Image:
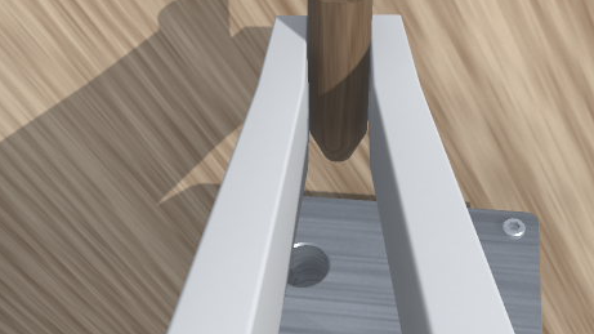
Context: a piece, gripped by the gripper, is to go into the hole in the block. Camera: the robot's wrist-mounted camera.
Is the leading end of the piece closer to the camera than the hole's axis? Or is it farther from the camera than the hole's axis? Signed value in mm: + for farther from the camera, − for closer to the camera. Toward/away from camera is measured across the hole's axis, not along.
-5
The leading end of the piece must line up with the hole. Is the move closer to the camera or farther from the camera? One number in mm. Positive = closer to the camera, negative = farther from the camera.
-5
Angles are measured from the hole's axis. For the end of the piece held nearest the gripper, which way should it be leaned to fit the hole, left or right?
left
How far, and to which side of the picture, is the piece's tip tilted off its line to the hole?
5° to the left
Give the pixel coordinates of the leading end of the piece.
(337, 151)
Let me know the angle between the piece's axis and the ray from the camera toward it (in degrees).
45°
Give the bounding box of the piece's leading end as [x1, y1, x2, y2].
[323, 141, 352, 161]
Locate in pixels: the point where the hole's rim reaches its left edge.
(278, 267)
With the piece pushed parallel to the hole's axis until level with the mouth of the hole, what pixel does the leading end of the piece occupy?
(350, 277)
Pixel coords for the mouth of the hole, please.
(303, 264)
